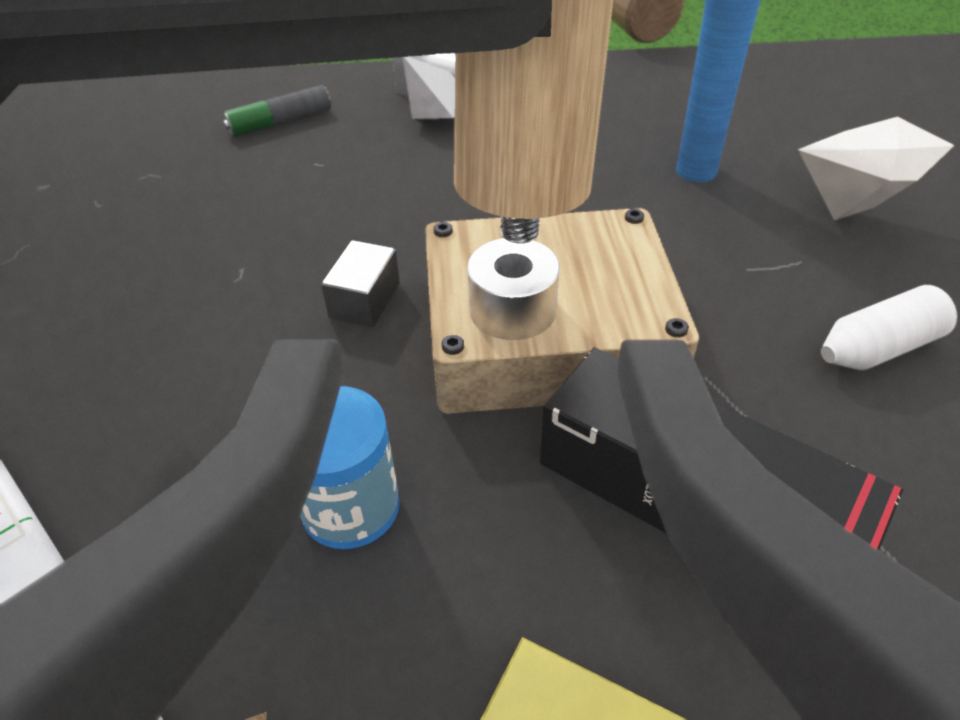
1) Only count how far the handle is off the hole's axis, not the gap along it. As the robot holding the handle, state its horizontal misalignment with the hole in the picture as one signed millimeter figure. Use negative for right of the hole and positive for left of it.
-1.4 mm

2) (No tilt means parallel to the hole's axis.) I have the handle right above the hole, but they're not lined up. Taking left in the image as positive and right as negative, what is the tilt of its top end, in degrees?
-2°

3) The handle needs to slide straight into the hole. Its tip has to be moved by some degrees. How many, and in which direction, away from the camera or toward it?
4 degrees, away from the camera.
